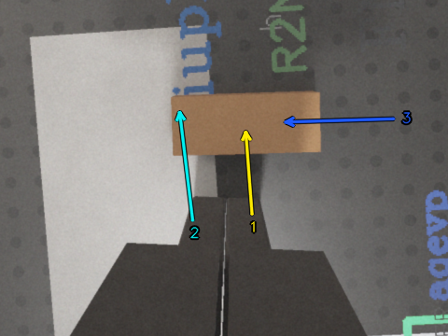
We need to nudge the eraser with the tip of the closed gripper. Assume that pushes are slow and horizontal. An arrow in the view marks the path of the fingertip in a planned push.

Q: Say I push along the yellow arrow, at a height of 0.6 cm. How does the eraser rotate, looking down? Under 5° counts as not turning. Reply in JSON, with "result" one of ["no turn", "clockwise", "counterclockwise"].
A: {"result": "no turn"}
